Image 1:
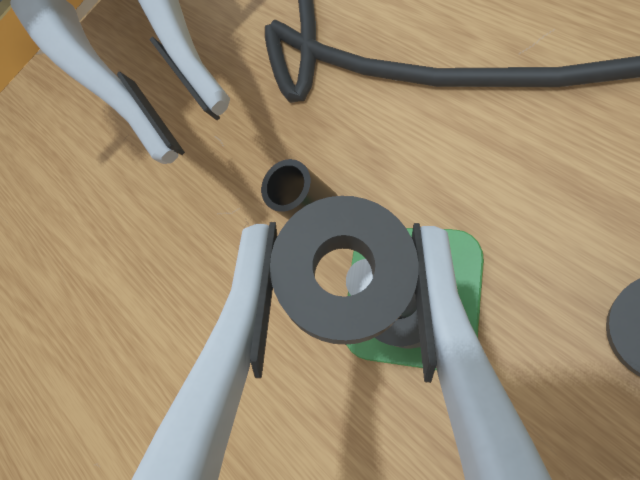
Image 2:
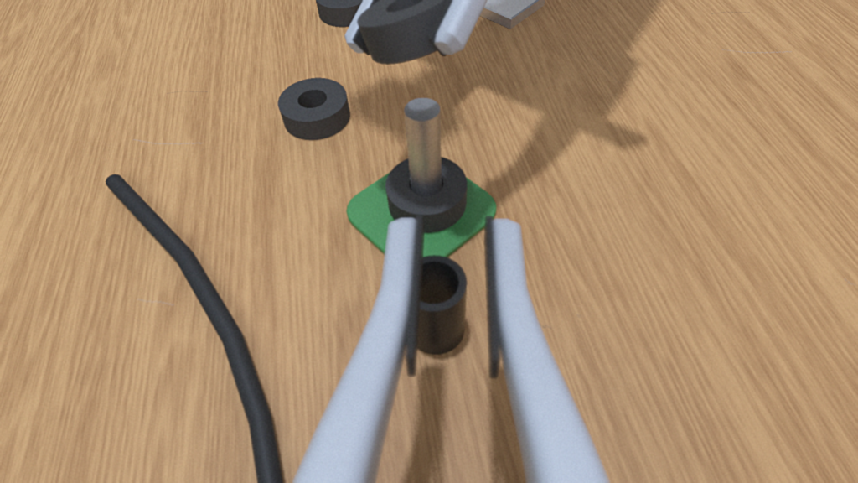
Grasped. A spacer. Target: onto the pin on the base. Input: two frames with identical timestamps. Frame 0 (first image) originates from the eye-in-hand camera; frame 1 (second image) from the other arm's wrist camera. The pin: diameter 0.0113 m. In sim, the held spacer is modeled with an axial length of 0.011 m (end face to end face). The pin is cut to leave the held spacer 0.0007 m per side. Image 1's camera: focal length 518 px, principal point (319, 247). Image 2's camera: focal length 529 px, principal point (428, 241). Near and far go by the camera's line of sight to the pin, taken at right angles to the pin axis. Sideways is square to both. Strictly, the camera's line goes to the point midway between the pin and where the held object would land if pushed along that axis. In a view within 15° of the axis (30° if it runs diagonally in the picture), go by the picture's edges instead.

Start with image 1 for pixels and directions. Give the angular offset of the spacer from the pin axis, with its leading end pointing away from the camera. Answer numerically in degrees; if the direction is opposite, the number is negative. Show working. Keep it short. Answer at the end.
Leading end at (343, 276)
10 mm back along its center line: (343, 266)
If it were straight, that would be at (325, 267)
The difference has a component of 13.6 px toward the camera
At about 4.45 px/mm, that's 13.6 / 4.45 = 3.1 mm
Its tail end leans asin(3.1 / 10) = 18° that way, so its leading end points away from the camera
Answer: 18

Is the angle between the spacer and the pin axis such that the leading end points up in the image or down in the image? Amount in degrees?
11 degrees down

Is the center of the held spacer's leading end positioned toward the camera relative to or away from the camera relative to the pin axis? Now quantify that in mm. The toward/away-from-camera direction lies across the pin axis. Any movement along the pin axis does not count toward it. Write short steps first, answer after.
Image 1: leading end at (343, 276), pin at (365, 279)
Image 2: leading end at (420, 39), pin at (422, 109)
Let g be the gap along the axis, d the offset away from image 1's camera, and s the offset downward in image 1
s ≈ 1.8 mm
In image 1 it looks 4.7 mm out along the axis: 0.37 g + 0.93 d - 0.02 s = 4.7
In image 2 it looks 19.5 mm out along the axis: 0.78 g - 0.6 d + 0.19 s = 19.5
Solving: g = 21.8 mm, d = -3.6 mm
Answer: 3.6 mm toward
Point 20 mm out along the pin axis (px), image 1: (337, 264)
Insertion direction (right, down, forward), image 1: [0.40, 0.24, 0.89]
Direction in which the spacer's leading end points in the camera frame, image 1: [0.04, 0.26, 0.96]
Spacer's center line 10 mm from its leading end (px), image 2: (408, 4)
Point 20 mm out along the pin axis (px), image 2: (418, 53)
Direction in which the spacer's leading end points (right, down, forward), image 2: [0.32, 0.73, 0.61]
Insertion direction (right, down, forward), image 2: [0.03, 0.60, 0.80]
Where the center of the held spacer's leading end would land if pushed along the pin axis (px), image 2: (423, 101)
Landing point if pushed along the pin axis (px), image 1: (374, 292)

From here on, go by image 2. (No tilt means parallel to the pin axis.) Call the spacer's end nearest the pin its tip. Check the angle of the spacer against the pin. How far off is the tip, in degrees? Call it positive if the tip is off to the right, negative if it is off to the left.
+16°

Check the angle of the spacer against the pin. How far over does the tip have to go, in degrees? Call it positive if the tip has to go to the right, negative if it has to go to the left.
-16°
